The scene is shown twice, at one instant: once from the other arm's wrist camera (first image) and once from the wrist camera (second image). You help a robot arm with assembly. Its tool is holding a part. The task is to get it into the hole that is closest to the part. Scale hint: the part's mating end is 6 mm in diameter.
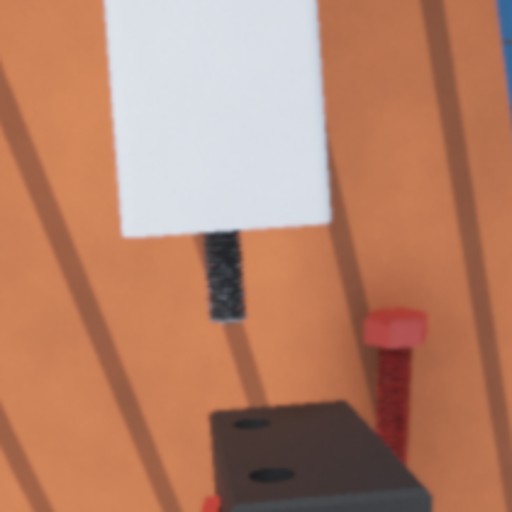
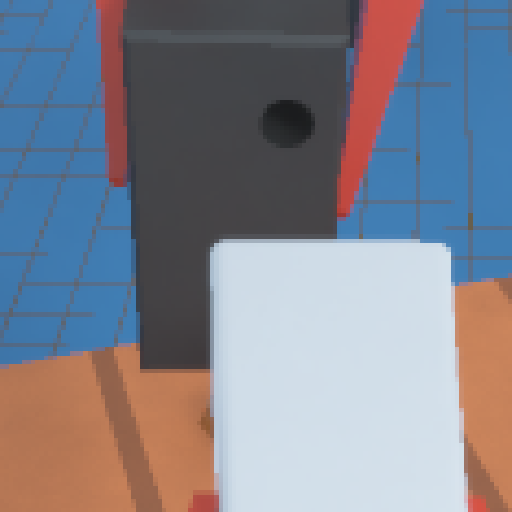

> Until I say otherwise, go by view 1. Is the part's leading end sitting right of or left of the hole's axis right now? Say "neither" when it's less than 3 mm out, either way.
left
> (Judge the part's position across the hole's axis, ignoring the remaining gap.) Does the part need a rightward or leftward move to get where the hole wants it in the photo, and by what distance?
Rightward, 5.1 mm
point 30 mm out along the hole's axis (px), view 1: [260, 266]
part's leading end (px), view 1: [227, 319]
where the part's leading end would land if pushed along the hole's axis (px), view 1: [237, 462]
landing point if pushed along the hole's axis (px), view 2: [319, 173]
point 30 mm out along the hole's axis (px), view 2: [288, 262]
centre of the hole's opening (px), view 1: [271, 474]
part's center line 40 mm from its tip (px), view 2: [333, 487]
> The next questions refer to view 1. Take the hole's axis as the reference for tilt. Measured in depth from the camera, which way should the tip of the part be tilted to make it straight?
Toward the camera
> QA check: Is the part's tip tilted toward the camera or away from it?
The tip is tilted 4° away from the camera.
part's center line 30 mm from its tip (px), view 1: [211, 87]
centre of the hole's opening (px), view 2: [287, 123]
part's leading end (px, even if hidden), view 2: [322, 274]
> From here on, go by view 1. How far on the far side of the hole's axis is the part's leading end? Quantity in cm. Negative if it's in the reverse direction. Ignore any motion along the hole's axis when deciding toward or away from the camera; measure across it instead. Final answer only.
0.70
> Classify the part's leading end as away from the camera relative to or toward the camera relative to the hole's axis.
away
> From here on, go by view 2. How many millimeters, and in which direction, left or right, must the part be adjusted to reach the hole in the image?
4.1 mm, left
